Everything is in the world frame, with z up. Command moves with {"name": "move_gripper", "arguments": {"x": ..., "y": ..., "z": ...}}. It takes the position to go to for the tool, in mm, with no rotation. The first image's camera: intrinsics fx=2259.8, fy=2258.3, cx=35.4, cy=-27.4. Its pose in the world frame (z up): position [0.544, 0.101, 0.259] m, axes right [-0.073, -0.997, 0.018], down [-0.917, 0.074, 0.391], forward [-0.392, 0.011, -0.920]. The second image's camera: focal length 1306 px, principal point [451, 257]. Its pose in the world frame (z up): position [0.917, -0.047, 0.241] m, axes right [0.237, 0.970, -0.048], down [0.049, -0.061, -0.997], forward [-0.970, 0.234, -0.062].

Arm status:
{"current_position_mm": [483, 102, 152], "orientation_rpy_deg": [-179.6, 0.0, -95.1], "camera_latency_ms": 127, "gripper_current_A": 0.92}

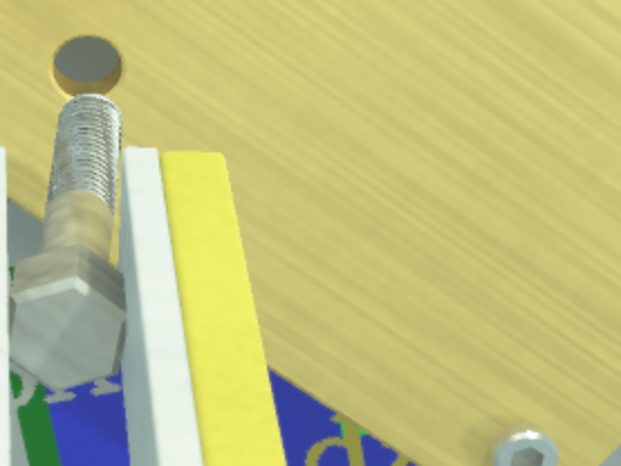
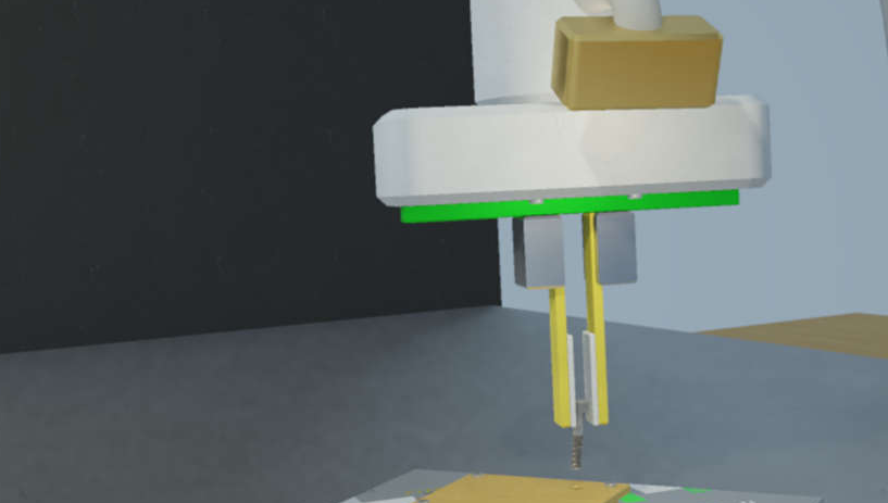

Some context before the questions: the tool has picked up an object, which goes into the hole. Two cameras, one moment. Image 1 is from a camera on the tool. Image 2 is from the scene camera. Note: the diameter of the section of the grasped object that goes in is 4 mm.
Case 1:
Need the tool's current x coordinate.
483
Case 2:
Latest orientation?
[-179.6, 0.0, -95.1]
